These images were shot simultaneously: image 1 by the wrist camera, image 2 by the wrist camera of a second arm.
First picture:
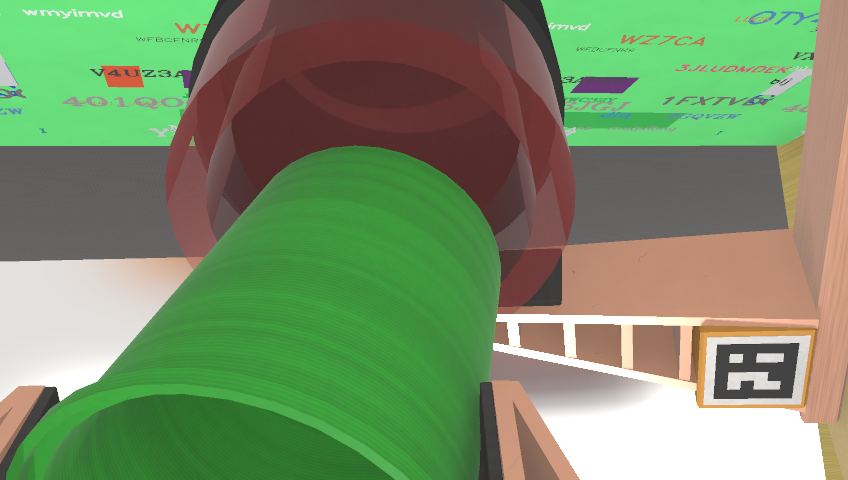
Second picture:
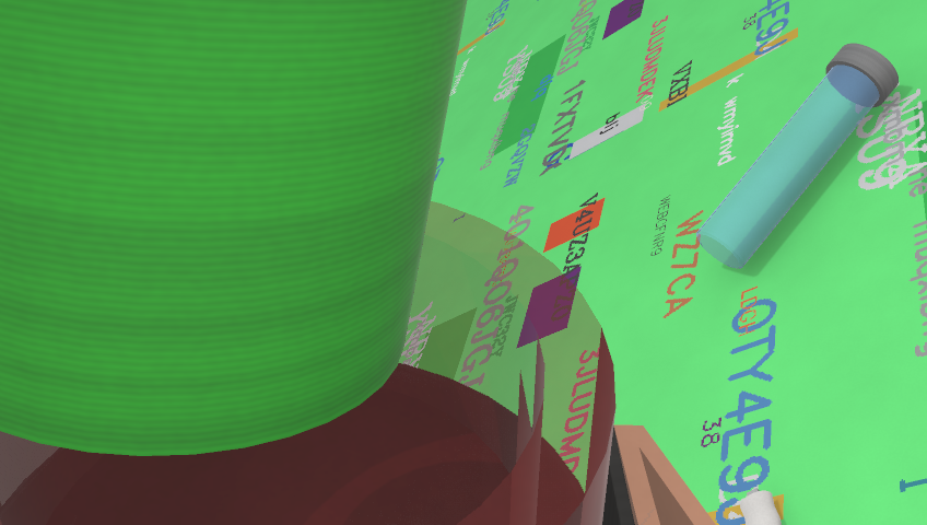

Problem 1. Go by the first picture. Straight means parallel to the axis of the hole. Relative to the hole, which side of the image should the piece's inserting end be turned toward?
Left

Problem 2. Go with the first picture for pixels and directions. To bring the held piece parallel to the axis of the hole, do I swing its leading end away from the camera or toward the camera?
Toward

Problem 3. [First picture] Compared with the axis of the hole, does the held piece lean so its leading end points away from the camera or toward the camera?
Away

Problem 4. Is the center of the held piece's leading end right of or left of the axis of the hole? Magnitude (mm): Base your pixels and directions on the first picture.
Right, 0.5 mm

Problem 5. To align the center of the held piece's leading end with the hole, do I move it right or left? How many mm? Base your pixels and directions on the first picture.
Left, 0.5 mm

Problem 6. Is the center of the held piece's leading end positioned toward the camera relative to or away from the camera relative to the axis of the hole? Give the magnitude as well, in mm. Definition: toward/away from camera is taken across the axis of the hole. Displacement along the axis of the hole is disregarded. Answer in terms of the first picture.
Away, 6.1 mm

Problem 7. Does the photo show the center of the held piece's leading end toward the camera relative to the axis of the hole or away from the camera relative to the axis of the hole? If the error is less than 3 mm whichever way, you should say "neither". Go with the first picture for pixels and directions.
Away
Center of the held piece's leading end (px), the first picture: (371, 264)
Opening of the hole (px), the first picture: (371, 210)
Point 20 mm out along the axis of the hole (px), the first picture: (364, 308)
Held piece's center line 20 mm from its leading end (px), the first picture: (332, 354)
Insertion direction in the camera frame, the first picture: [-0.01, -0.60, 0.80]
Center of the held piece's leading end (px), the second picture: (173, 316)
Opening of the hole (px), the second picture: (257, 364)
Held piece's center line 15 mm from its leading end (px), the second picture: (175, 125)
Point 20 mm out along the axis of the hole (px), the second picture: (223, 130)
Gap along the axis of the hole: 3.9 mm
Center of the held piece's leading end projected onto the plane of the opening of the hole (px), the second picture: (181, 356)
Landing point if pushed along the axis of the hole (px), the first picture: (372, 247)

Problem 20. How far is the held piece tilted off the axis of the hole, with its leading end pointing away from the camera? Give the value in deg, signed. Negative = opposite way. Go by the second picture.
-7.3
